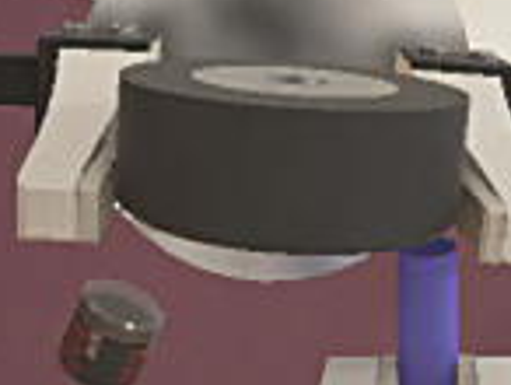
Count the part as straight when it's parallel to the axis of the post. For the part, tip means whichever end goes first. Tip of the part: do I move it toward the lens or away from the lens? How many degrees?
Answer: Away from the lens, 4°
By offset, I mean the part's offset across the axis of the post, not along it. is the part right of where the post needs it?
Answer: no
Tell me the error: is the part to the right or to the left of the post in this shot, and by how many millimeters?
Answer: To the left, 15 millimeters
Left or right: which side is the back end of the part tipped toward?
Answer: Right
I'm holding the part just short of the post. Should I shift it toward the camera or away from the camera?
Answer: I should shift it away from the camera.
